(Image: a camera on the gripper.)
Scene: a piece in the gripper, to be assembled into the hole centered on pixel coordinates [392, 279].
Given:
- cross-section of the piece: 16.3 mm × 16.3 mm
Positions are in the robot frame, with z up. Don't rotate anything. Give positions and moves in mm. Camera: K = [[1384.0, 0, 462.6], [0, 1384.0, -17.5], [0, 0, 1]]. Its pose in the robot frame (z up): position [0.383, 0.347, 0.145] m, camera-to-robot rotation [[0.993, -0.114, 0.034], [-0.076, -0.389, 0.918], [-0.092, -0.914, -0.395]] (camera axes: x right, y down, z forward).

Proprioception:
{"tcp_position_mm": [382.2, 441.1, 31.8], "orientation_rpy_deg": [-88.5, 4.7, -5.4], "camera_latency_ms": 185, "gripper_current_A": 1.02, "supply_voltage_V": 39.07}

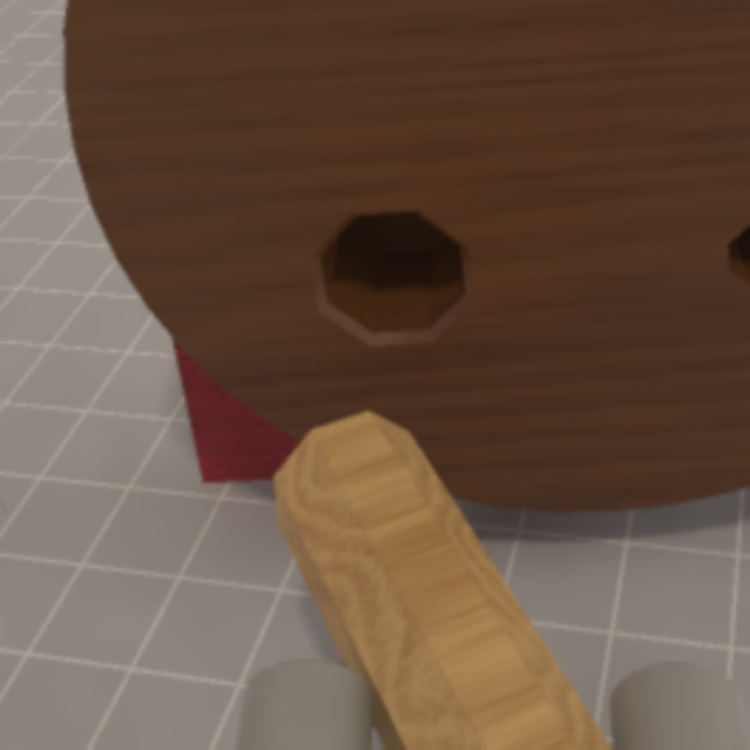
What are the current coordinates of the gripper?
[382.2, 441.1, 31.8]

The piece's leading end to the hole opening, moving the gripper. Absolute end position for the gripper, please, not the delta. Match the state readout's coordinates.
[389.9, 456.0, 47.3]

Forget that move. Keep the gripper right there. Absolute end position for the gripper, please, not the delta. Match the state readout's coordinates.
[382.2, 441.1, 31.8]
